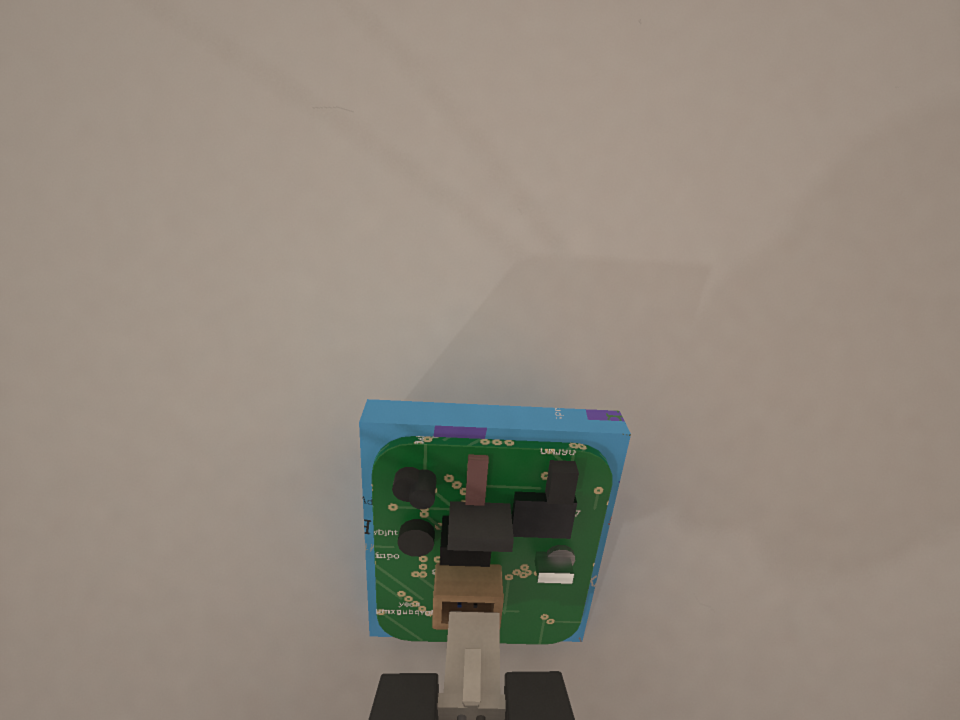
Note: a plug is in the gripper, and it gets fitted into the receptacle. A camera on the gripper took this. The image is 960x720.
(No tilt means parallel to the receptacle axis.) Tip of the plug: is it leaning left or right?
Right.
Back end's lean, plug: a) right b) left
b
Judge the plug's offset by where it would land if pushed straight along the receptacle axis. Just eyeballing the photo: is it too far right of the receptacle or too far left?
It's too far right.
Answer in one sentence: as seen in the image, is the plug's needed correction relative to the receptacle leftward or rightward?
Its needed correction is leftward.
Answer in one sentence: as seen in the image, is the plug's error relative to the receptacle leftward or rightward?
Its error is rightward.
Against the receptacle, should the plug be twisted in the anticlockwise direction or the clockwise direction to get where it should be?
clockwise
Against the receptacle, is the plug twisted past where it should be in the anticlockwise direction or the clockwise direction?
anticlockwise
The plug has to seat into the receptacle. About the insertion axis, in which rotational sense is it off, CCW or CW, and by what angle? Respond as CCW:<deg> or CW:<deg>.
CCW:3
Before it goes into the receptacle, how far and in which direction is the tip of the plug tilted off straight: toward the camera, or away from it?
6° toward the camera
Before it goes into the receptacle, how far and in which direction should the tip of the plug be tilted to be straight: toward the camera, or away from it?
6° away from the camera
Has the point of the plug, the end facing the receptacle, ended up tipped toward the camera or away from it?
Toward the camera
